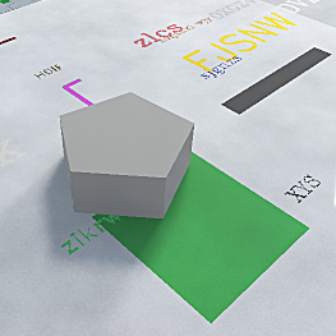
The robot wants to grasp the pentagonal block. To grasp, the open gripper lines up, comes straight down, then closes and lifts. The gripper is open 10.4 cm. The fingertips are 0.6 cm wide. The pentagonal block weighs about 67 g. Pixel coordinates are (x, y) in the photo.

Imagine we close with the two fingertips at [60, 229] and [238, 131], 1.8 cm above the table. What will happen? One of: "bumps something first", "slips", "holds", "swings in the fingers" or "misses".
slips
